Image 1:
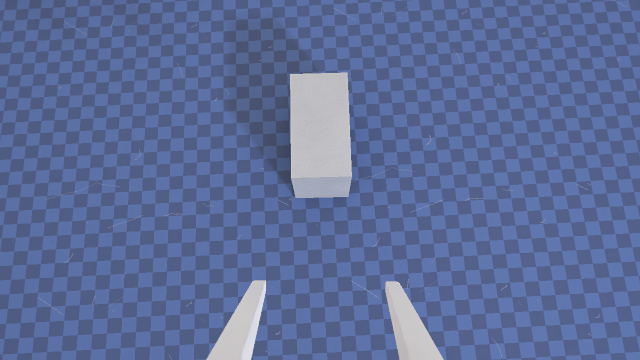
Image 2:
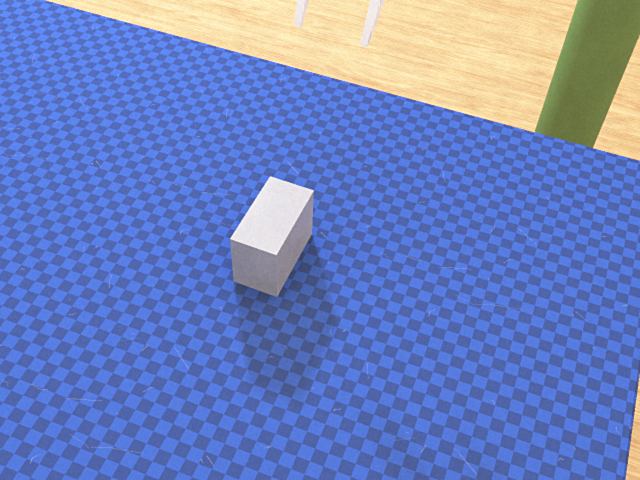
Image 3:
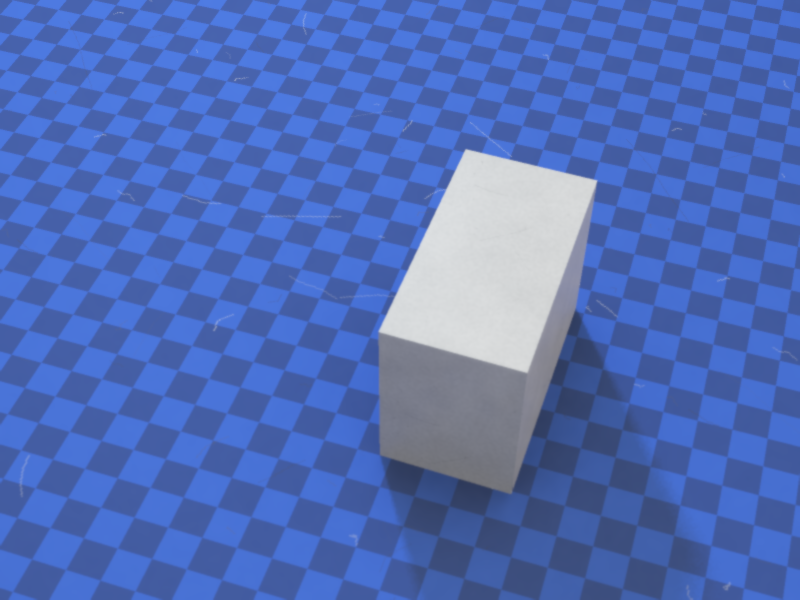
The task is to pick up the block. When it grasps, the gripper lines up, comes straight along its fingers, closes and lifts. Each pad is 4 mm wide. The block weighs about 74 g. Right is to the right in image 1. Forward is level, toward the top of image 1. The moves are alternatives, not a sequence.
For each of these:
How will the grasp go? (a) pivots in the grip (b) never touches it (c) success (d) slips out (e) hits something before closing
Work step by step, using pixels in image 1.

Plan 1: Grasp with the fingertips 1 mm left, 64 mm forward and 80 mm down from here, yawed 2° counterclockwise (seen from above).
Open fingertips: [284, 174] and [362, 171]
Their height above the table: 40 mm
Way in: clear.
The fingers overlap it by 5 mm from their tips.
Width at the pads: 31 mm
Once gripped, the pads press on it head-on.
Weight: about 74 g
Center of mass: [320, 138]
The pads can hold that.
Answer: c

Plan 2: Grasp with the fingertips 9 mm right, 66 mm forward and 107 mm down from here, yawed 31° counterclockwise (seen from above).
Open fingertips: [310, 201] and [371, 166]
Their height above the table: 13 mm
Way in: clear.
The fingers overlap it by 16 mm from their tips.
They meet a corner or a slope.
That's too steep for friction to hold.
Answer: d

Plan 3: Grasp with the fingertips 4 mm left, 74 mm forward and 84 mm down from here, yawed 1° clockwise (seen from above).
Open fingertips: [279, 155] and [355, 157]
Their height above the table: 36 mm
Way in: clear.
The fingers overlap it by 11 mm from their tips.
Width at the pads: 31 mm
Once gripped, the pads press on it head-on.
Weight: about 74 g
Center of mass: [320, 138]
The pads can hold that.
Answer: c

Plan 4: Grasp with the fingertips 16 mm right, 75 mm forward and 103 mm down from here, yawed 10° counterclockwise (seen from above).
Open fingertips: [318, 171] and [388, 160]
Their height above the table: 17 mm
Way in: a finger hits the block at [321, 179].
Answer: e

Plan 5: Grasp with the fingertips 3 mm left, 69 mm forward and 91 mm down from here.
Open fingertips: [282, 170] and [357, 171]
Their height above the table: 29 mm
Way in: clear.
The fingers overlap it by 17 mm from their tips.
Width at the pads: 31 mm
Once gripped, the pads press on it head-on.
Weight: about 74 g
Center of mass: [320, 138]
The pads can hold that.
Answer: c
